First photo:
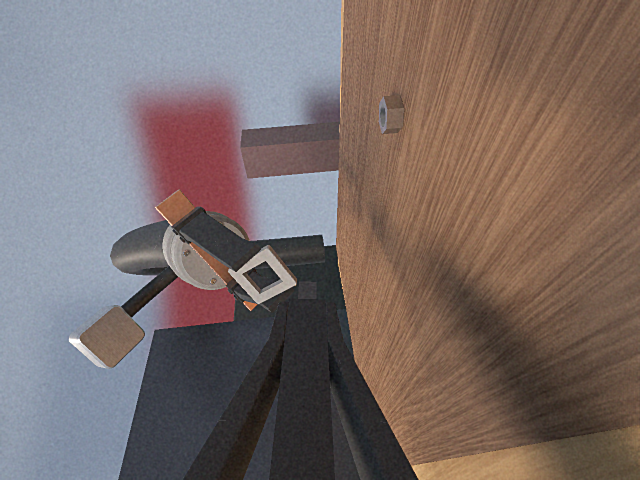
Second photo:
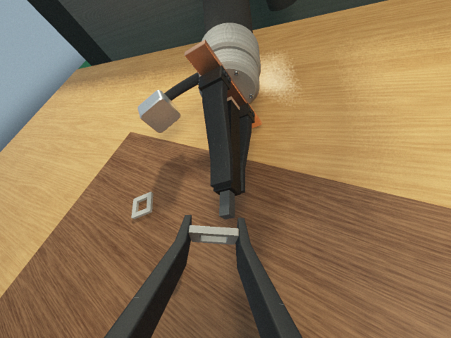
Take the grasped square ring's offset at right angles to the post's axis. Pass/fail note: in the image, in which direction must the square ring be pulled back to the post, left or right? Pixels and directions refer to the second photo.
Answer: Right
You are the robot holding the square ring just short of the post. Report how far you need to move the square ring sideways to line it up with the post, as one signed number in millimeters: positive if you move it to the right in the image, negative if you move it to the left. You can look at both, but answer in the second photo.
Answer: +9.1 mm
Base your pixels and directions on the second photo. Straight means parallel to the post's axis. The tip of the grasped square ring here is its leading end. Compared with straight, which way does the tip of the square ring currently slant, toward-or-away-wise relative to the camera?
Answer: Toward the camera
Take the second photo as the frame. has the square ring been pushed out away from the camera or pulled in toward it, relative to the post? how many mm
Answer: pulled in toward the camera, 26.0 mm
